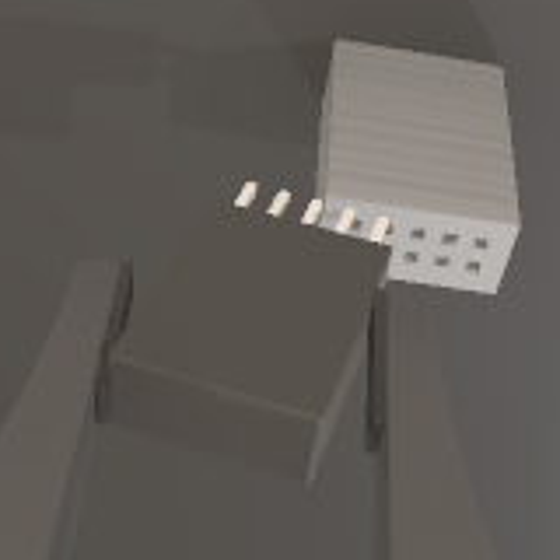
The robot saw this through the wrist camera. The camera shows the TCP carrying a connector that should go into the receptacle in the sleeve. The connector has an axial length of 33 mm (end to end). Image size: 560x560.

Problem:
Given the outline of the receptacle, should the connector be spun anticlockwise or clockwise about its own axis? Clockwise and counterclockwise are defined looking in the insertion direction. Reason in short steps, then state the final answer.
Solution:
Across its leading end, its midline runs from [246, 199] to [385, 236]
Matched to the receptacle, that would run from [246, 196] to [384, 239]
So it's rolled about 3° anticlockwise
Answer: clockwise
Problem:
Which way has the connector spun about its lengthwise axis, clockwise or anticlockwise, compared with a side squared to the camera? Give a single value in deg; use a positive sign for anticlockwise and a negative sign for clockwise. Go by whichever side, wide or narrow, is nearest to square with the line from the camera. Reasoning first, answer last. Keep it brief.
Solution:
Across its leading end, its midline runs from [246, 199] to [385, 236]
Square to the camera, that would run from [250, 184] to [380, 251]
So it's rolled about 15° anticlockwise
Answer: 15
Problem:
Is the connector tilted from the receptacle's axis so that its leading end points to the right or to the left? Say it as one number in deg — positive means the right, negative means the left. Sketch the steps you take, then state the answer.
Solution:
Leading end at [315, 217]
30 mm back along its center line: [219, 402]
If it were straight, that would be at [296, 451]
The difference has a component of 76.3 px to the left
At about 11.68 px/mm, that's 76.3 / 11.68 = 6.5 mm
Its tail end leans asin(6.5 / 30) = 13° that way, so its leading end points to the right
Answer: 13
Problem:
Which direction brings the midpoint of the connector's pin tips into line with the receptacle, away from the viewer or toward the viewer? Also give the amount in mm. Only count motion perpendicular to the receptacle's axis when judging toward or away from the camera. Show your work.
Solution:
Leading end at [315, 217], receptacle at [413, 246]
Gap along the axis ≈ 3.6 mm
Pushed straight in, it lands at [316, 194]
Its miss has a component of 49.5 px toward the viewer
Scale that way ≈ 6.92 px/mm
Offset = 49.5 / 6.92 = 7.2 mm
Answer: away, 7.2 mm
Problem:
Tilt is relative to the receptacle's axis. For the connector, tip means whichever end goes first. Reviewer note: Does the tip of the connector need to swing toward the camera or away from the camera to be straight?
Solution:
The tip needs to swing 10° toward the camera.
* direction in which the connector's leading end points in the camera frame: [0.34, -0.51, 0.79]
